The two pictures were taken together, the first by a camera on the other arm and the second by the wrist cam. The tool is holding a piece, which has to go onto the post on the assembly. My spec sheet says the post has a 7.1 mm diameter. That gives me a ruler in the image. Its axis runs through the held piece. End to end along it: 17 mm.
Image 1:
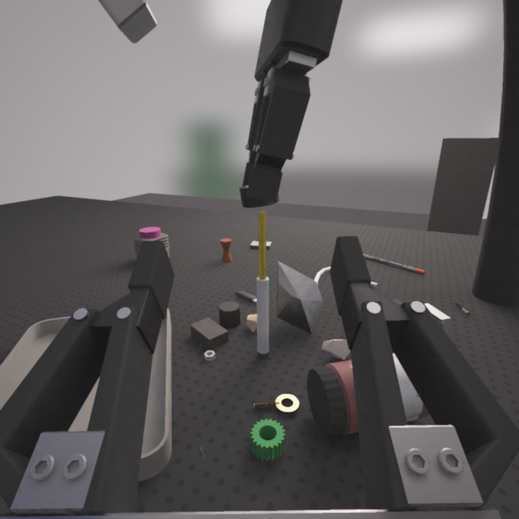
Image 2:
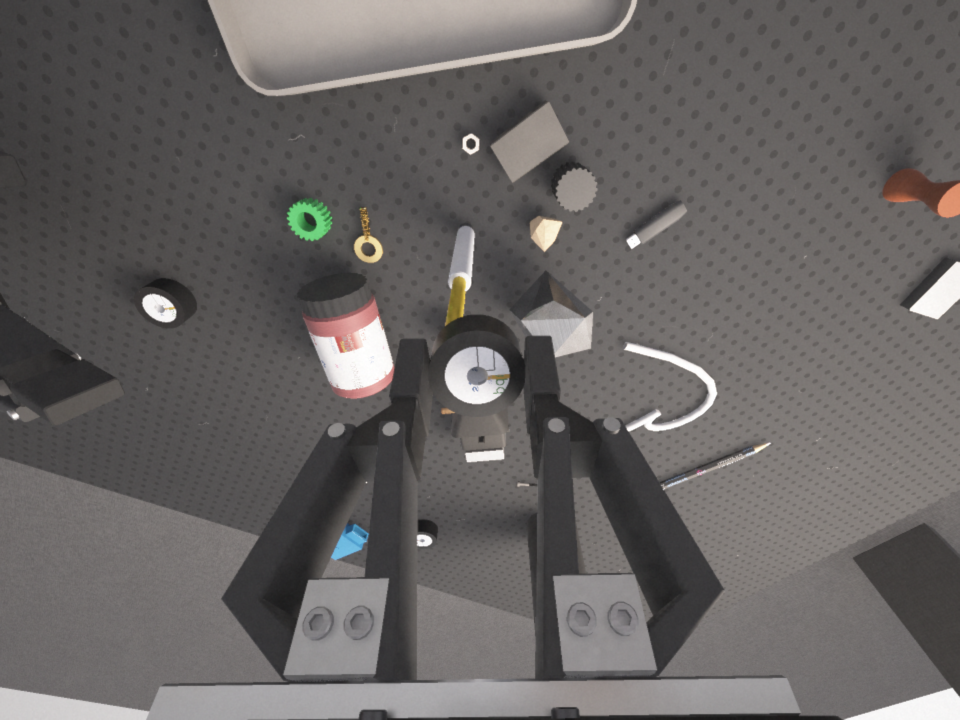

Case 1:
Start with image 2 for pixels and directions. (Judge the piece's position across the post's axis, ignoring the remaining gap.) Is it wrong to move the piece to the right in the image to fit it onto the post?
Yes
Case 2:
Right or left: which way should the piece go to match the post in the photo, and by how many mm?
Left, 10.1 mm
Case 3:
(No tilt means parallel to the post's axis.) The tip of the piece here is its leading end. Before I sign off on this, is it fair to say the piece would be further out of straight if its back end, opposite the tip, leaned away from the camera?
No
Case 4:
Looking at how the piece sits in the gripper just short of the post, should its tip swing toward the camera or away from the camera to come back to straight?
Its tip should swing 9° toward the camera.
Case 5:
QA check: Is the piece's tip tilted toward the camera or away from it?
The tip is tilted 9° away from the camera.
